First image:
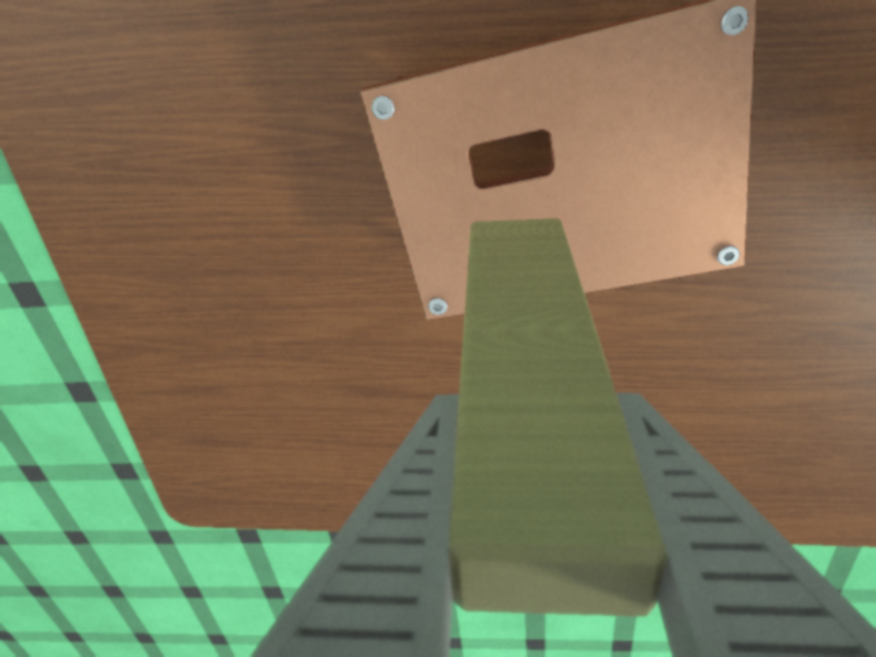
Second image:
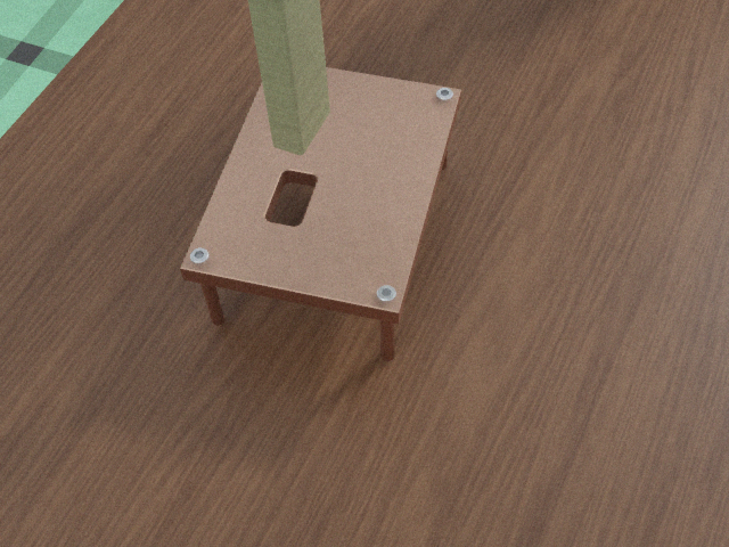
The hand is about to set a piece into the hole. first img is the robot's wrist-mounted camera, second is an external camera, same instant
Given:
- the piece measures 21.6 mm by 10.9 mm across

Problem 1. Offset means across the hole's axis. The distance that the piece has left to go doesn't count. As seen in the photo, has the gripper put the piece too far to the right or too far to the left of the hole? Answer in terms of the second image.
It has put it too far to the right.

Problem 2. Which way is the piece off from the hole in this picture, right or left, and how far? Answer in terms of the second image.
Right, 6.7 mm

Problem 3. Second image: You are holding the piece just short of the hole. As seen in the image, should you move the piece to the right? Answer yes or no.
No

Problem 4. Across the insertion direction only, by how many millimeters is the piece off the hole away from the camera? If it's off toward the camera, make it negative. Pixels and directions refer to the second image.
-4.8 mm

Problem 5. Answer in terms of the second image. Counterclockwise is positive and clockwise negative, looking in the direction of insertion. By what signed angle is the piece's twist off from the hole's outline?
-10°

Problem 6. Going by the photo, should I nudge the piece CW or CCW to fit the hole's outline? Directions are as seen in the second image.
Nudge it 10° CCW.

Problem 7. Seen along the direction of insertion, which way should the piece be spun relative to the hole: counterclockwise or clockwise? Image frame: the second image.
It should be spun counterclockwise.
